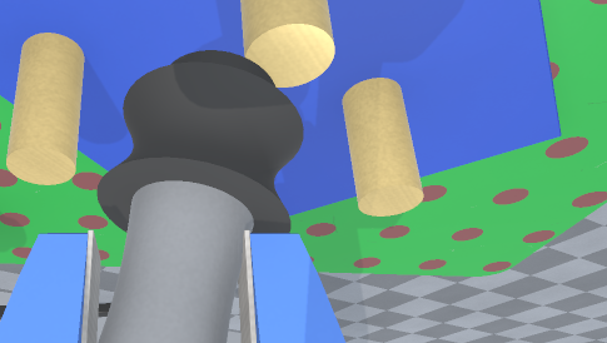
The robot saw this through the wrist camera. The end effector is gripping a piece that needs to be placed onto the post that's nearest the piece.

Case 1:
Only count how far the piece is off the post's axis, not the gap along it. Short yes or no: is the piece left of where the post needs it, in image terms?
Yes

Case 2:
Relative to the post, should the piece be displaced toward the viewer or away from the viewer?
Toward the viewer

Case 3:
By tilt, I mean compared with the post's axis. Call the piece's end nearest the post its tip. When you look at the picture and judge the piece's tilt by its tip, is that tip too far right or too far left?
The tip is too far right.

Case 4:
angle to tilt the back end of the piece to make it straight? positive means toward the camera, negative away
-2°

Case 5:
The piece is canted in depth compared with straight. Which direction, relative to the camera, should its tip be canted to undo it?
Toward the camera

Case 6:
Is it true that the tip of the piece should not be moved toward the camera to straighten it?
No
